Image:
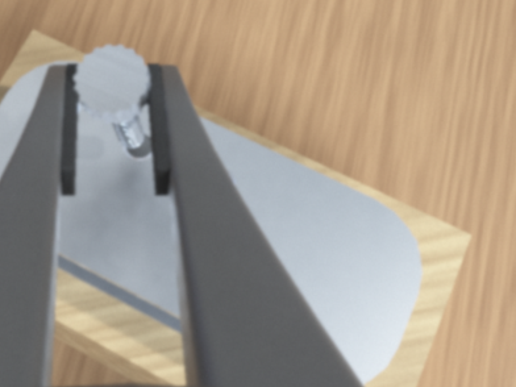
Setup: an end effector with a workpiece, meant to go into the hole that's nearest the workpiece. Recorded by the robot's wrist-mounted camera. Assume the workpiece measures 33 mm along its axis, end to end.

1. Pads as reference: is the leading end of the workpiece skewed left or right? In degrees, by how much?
Right, 8 deg

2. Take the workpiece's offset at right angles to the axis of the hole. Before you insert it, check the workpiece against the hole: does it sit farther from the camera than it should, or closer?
Closer

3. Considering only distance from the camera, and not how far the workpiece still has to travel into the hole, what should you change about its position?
Move it farther from the camera

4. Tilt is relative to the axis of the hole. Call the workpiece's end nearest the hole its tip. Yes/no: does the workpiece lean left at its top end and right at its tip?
yes

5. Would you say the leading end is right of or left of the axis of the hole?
Left

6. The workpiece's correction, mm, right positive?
1.8 mm
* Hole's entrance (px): [139, 144]
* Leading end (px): [131, 136]
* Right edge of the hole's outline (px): [152, 144]
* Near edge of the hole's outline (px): [139, 157]
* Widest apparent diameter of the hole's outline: 27 px
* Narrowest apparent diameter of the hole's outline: 26 px
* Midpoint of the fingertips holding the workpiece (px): [112, 75]
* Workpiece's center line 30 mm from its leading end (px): [113, 84]
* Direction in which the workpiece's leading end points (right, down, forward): [0.15, 0.41, 0.90]
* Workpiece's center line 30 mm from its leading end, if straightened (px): [130, 81]
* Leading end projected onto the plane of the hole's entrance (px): [131, 152]
